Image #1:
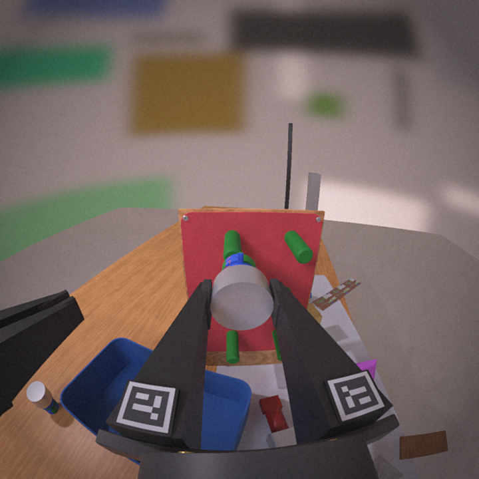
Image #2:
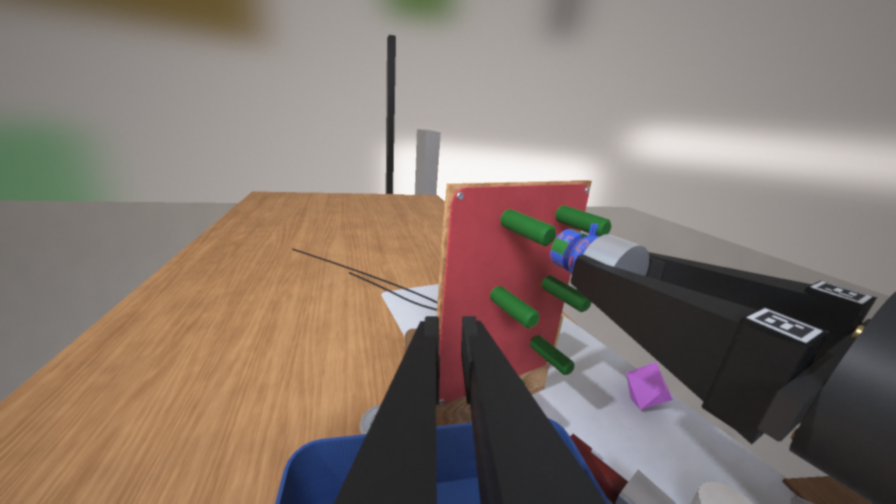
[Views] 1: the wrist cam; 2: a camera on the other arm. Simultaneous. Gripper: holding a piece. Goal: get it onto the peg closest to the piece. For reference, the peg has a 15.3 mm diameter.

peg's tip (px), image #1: (232, 257)
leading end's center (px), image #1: (239, 269)
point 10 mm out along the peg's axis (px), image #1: (232, 263)
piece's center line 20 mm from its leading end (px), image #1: (240, 283)
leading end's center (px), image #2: (564, 247)
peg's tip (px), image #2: (549, 236)
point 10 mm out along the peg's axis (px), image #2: (561, 241)
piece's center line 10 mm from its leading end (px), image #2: (576, 252)
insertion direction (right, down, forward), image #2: [-0.49, -0.35, 0.80]
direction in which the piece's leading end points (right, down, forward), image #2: [-0.49, -0.35, 0.80]
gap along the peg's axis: 10.0 mm
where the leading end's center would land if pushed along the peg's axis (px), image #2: (553, 242)
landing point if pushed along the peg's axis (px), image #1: (238, 262)
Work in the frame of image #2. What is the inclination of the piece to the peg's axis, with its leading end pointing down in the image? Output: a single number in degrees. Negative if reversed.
0
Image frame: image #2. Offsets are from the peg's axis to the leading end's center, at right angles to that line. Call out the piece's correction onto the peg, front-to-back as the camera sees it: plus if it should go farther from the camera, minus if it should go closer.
-6.2 mm
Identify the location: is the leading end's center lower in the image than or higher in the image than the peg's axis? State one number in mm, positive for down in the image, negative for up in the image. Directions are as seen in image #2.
+2.6
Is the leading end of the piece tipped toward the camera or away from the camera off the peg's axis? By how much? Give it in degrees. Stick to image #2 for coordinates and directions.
0°
